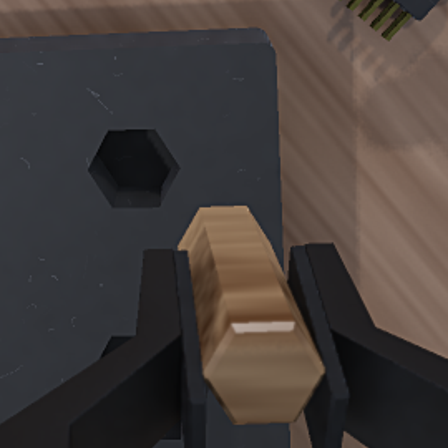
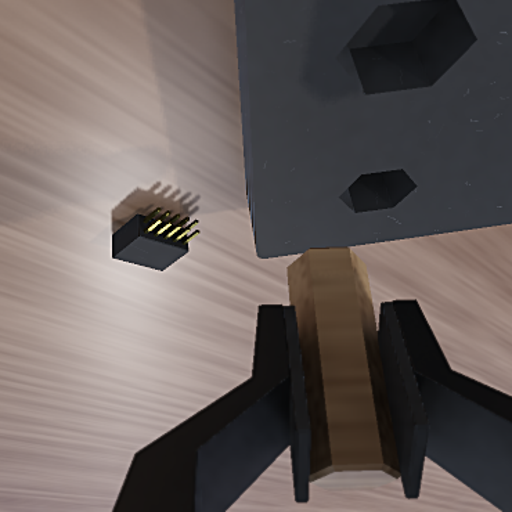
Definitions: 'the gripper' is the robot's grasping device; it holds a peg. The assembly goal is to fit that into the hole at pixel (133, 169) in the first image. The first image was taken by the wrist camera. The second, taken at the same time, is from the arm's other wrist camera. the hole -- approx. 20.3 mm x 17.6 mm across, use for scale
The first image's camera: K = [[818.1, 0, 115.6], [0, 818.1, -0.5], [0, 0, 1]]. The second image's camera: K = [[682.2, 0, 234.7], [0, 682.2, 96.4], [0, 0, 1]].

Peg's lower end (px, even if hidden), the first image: (223, 242)
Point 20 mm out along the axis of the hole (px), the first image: (125, 202)
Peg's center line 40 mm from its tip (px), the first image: (260, 363)
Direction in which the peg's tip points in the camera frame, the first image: [0.00, -0.14, 0.99]
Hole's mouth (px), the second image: (378, 191)
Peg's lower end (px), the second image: (325, 262)
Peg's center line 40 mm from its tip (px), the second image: (351, 461)
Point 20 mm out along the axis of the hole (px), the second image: (401, 263)
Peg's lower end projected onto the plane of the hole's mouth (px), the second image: (306, 184)
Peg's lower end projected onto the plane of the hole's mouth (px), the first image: (220, 202)
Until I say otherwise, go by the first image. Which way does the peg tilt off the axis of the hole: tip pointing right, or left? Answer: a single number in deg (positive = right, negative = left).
-6
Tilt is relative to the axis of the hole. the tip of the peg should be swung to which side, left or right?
right
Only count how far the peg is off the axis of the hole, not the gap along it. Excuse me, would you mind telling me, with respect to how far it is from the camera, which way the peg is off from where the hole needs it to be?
Too far from the camera
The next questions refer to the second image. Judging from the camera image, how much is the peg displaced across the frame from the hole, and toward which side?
16.2 mm toward the left
